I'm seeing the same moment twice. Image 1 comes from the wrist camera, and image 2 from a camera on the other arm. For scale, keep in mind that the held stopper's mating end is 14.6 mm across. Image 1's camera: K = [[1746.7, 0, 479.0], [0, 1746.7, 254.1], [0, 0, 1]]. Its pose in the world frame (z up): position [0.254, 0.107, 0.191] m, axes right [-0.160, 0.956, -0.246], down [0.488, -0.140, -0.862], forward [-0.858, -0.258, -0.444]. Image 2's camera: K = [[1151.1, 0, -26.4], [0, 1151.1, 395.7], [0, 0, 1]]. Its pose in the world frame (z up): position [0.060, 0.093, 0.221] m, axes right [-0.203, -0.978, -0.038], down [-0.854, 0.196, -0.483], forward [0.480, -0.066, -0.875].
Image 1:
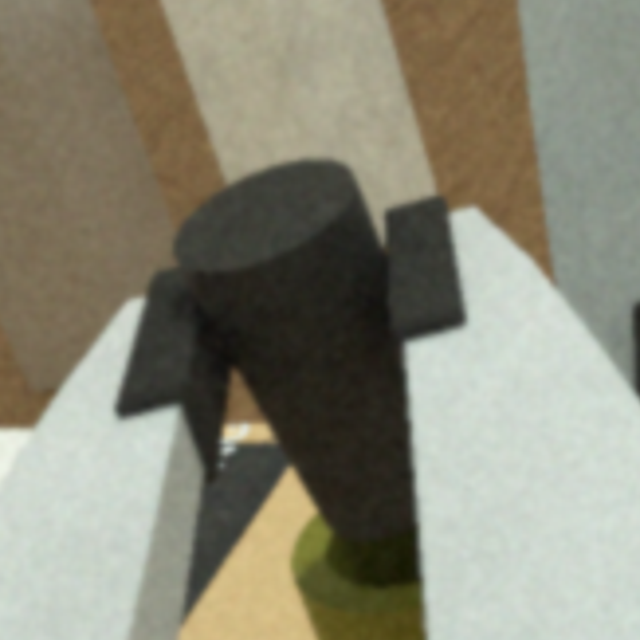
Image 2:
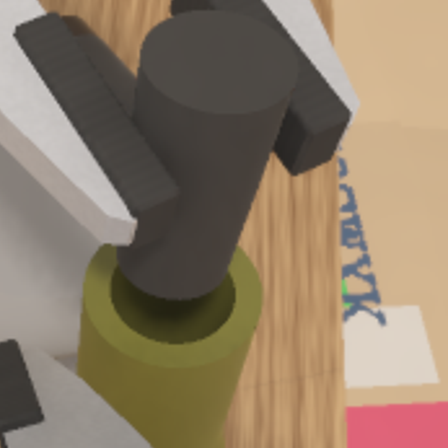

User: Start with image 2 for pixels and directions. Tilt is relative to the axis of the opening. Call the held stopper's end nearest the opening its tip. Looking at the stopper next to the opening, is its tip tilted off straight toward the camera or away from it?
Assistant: Its tip is tilted off toward the camera.
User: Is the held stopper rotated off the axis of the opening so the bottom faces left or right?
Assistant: left
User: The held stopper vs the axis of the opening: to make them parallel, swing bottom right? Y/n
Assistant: yes
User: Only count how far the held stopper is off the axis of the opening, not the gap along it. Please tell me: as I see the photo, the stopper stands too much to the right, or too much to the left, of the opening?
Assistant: Too much to the left
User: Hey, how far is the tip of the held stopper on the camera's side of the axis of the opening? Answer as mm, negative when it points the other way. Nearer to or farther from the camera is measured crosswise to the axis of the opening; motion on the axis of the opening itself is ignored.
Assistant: -1
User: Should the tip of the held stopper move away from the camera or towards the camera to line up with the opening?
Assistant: towards
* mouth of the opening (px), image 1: [409, 531]
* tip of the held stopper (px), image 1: [392, 486]
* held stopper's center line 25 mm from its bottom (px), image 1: [282, 253]
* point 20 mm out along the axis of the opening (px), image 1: [346, 342]
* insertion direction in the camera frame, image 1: [0.25, 0.86, 0.44]
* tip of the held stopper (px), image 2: [172, 256]
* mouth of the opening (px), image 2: [172, 290]
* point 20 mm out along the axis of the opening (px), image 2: [193, 186]
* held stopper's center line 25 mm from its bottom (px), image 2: [211, 91]
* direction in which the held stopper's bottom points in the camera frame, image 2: [-0.02, 0.56, 0.83]
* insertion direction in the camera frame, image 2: [0.04, 0.48, 0.87]
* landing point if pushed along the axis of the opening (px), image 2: [167, 283]
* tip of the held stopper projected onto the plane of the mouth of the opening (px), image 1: [410, 539]
